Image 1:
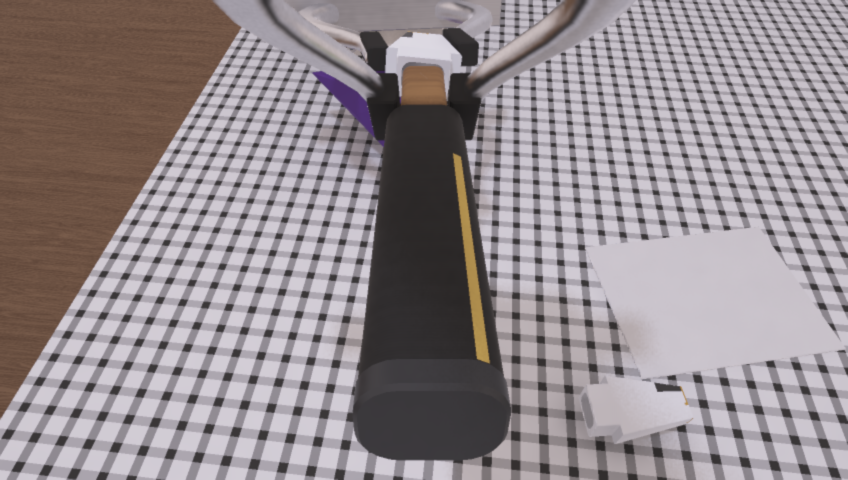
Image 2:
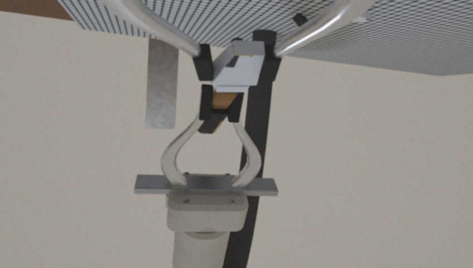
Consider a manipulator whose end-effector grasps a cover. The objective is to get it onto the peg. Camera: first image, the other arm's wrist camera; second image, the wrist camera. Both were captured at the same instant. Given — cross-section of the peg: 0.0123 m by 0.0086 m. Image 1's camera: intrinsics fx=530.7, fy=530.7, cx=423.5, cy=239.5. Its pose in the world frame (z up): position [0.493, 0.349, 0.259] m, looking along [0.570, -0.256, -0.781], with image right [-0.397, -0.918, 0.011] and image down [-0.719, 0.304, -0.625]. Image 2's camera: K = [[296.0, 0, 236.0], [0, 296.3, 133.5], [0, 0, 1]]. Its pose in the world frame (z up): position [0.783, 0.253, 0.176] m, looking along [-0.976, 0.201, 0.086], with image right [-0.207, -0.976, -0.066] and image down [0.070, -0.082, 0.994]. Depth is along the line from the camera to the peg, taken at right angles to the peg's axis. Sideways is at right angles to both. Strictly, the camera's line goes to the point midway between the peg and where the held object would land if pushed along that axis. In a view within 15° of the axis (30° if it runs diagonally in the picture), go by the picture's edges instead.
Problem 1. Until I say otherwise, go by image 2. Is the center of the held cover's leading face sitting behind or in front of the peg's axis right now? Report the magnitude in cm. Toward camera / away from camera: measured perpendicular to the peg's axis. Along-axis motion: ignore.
0.1 cm behind

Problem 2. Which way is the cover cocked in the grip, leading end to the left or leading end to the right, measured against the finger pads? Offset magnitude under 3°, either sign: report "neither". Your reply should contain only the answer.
Left

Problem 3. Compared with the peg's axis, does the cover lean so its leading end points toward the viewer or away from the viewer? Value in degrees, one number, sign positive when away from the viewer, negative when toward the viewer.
-1

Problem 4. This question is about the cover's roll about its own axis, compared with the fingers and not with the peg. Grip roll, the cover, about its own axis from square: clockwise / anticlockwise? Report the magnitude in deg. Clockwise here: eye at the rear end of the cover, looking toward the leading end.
4° anticlockwise

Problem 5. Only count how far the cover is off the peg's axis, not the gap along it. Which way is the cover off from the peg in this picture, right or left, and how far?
Left, 1 mm

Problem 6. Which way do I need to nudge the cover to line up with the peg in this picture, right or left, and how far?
Right, 1 mm

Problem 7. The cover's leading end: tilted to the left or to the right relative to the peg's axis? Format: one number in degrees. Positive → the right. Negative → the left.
-1

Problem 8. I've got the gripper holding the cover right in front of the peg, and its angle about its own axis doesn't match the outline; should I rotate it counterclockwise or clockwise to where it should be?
Rotate it 5° clockwise.
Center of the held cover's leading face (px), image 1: (422, 78)
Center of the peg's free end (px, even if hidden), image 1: (423, 78)
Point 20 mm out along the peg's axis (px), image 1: (422, 57)
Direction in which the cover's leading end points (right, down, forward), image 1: [-0.01, 0.59, -0.81]
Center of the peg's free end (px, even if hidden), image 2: (229, 85)
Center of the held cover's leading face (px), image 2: (230, 80)
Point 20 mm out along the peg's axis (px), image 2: (236, 72)
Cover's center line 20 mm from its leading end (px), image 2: (238, 66)
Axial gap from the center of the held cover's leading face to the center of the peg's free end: 0.4 cm
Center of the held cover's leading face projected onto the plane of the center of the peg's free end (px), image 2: (228, 83)
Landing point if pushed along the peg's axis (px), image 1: (422, 83)
